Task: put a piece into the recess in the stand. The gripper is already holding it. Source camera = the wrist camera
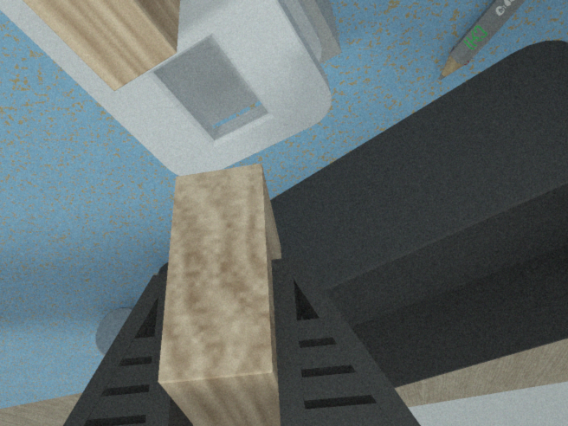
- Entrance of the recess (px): [213, 96]
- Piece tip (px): [232, 213]
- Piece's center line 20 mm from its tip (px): [233, 302]
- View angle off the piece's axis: 48.3 deg
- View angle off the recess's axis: 37.7 deg
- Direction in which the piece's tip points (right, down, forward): [-0.02, -0.81, 0.59]
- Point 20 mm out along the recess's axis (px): [213, 155]
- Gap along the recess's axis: 39.0 mm
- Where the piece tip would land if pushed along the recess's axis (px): [228, 85]

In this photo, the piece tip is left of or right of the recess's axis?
Right

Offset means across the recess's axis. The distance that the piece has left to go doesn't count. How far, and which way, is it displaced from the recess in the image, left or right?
3.7 mm right

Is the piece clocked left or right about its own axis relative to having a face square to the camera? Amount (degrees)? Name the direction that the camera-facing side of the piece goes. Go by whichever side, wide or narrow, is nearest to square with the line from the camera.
Left, 12.0 deg

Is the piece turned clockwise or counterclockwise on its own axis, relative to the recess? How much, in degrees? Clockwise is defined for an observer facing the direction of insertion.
Clockwise, 20.7 deg

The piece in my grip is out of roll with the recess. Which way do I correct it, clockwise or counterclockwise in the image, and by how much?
Counterclockwise, by 20.7°.

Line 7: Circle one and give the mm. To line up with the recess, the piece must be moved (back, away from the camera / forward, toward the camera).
Back, away from the camera, 3.0 mm

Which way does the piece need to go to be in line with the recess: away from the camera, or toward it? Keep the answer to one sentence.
It needs to go away from the camera.
